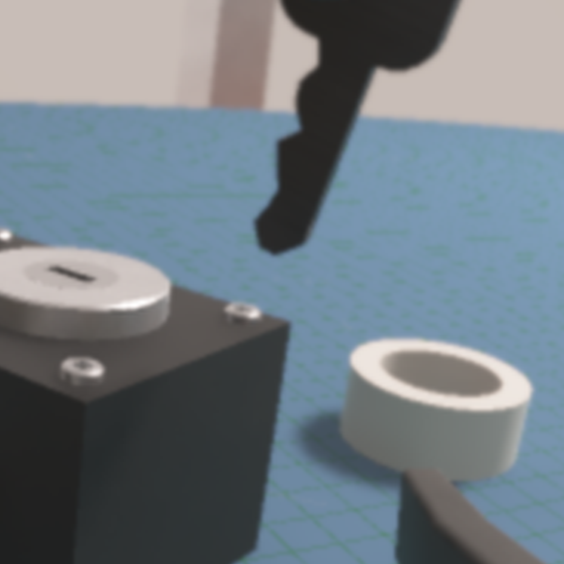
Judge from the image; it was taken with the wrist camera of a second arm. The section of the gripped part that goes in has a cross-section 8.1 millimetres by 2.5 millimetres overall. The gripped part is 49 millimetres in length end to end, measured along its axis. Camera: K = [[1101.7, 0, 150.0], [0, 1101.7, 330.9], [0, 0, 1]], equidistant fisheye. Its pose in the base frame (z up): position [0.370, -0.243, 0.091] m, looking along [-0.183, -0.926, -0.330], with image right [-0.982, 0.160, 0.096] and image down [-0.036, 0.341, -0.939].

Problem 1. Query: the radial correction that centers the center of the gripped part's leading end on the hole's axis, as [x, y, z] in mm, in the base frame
[22.7, -22.4, 0.0]
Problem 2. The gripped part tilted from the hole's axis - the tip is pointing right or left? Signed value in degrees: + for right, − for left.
-11
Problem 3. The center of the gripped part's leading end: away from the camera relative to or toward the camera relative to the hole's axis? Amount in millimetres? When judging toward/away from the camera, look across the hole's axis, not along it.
Toward, 17 mm
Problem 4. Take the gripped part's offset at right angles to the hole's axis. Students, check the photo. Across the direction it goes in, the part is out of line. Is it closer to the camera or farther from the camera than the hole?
Closer
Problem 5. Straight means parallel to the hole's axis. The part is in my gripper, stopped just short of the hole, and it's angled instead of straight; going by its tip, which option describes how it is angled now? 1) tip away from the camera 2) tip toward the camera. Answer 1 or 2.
1
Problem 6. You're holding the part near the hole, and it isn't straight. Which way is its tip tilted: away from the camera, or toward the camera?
away
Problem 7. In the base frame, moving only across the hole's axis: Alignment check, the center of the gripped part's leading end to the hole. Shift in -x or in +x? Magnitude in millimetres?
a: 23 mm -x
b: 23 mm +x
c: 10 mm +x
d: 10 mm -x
b
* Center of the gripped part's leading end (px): [270, 248]
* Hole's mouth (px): [70, 274]
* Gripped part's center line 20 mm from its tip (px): [322, 111]
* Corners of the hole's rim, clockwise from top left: [43, 268], [56, 265], [98, 279], [86, 282]
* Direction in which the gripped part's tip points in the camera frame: [-0.27, 0.79, 0.55]
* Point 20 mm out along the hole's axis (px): [81, 139]
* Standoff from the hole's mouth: 11 mm
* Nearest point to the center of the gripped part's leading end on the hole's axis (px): [77, 198]
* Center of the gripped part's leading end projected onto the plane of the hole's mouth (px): [259, 332]
